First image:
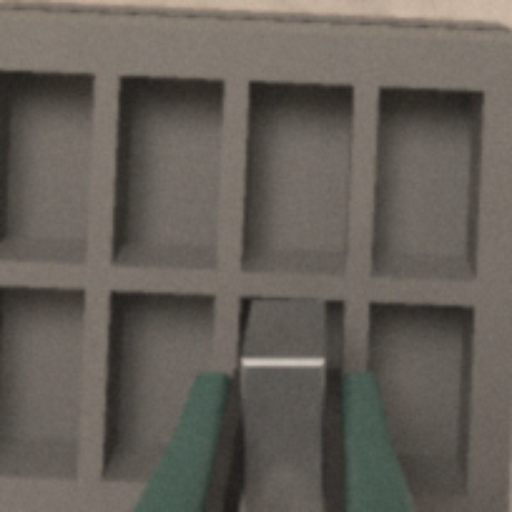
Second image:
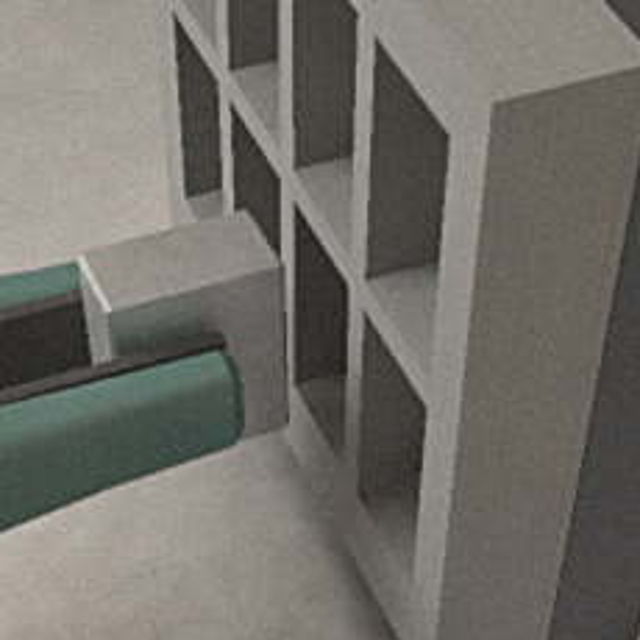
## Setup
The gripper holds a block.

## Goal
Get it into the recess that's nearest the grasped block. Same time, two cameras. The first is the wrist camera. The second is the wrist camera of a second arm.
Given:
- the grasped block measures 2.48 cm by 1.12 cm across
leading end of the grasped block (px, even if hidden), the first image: x=289, y=379
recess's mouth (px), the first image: x=288, y=393
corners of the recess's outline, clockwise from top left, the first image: x=239, y=296, x=345, y=300, x=336, y=491, x=231, y=487
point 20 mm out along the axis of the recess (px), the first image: x=282, y=464
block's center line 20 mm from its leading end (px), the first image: x=283, y=451
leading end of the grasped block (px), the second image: x=271, y=321
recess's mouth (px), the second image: x=319, y=339
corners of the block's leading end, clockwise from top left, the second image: x=252, y=215, x=284, y=265, x=288, y=420, x=259, y=370
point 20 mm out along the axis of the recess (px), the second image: x=166, y=382
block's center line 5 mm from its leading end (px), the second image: x=232, y=331
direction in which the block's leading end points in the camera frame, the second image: [0.92, -0.31, 0.25]
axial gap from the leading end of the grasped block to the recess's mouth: 6.4 mm
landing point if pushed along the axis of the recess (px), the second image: x=320, y=307
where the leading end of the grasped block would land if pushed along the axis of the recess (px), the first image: x=290, y=360
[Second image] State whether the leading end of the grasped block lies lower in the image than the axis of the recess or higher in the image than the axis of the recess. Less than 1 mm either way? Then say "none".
higher
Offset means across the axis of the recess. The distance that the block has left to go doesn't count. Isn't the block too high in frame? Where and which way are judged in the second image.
Yes
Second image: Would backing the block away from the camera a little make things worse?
No
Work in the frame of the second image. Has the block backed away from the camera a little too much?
No
